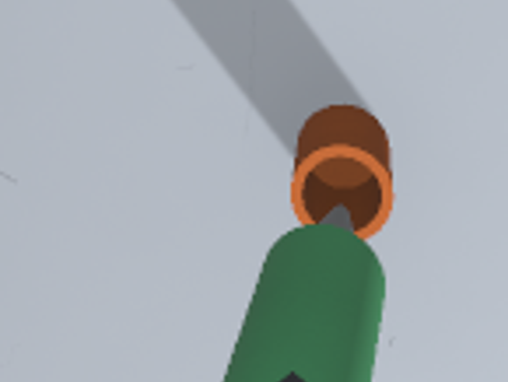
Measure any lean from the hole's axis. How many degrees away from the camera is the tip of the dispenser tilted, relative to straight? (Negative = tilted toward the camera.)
-4.1°
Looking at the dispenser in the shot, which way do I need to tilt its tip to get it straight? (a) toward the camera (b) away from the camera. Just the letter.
b
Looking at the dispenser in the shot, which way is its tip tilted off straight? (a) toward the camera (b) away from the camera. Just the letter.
a
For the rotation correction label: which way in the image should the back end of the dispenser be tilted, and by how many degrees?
Right, 4.4°
